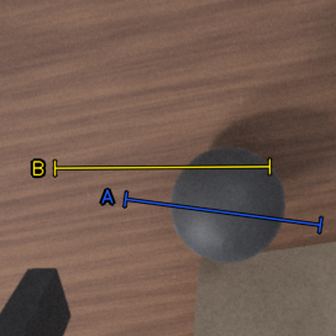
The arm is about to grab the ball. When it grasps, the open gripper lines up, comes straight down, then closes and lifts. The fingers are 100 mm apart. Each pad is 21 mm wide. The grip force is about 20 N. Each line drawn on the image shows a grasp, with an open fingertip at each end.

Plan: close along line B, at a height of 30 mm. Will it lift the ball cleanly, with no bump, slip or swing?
No.
